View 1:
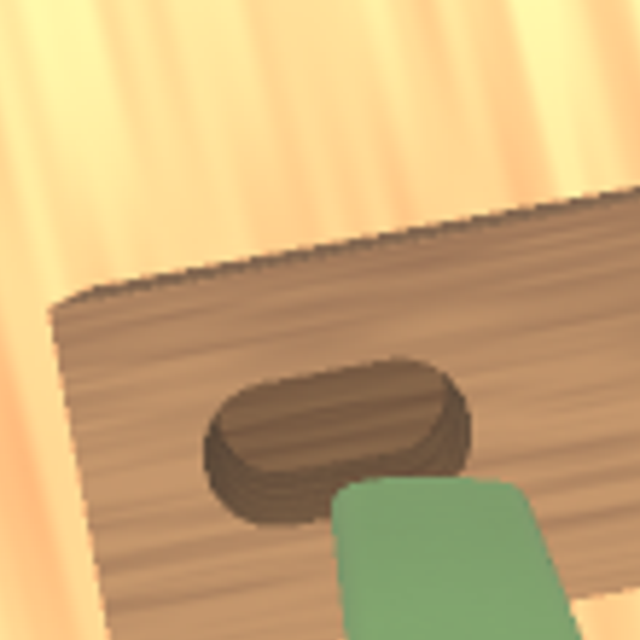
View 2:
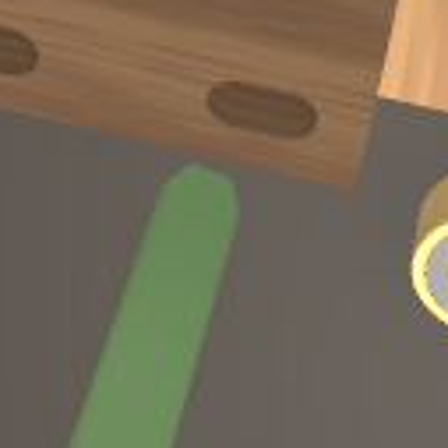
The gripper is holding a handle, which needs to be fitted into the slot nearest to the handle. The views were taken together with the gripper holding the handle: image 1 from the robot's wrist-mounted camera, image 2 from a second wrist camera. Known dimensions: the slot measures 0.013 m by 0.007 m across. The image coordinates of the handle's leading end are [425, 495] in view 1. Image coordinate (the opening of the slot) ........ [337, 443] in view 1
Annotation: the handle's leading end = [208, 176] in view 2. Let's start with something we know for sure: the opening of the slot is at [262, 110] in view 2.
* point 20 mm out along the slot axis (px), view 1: [342, 475]
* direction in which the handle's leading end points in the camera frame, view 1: [-0.01, -0.10, 0.99]
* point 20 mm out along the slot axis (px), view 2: [224, 240]
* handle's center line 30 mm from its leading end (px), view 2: [141, 384]
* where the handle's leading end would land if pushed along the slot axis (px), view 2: [235, 90]
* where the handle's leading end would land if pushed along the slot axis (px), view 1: [416, 472]

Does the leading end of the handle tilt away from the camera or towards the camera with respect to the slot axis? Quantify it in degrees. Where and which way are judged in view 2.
away, 6 degrees

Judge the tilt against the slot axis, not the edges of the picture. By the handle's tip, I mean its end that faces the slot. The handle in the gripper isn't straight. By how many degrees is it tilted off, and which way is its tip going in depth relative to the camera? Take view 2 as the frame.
6°, tip away from the camera

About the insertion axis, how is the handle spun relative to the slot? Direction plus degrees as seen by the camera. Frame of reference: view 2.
CW 10°

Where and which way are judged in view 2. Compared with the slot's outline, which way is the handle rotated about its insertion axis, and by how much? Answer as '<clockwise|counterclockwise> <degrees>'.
clockwise 10

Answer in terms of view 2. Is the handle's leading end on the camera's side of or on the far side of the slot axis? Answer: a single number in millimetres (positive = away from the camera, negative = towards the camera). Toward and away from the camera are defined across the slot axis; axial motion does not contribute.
-1.8

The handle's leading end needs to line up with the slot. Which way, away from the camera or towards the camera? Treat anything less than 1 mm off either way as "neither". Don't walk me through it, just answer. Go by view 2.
away

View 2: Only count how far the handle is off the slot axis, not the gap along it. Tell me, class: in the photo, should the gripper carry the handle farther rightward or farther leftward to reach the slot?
It should carry it farther rightward.

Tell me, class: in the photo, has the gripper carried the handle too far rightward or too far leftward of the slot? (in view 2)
It has carried it too far leftward.

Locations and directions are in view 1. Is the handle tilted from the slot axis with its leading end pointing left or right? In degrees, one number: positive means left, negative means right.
1

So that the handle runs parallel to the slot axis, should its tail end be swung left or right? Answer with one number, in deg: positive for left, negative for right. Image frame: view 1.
1
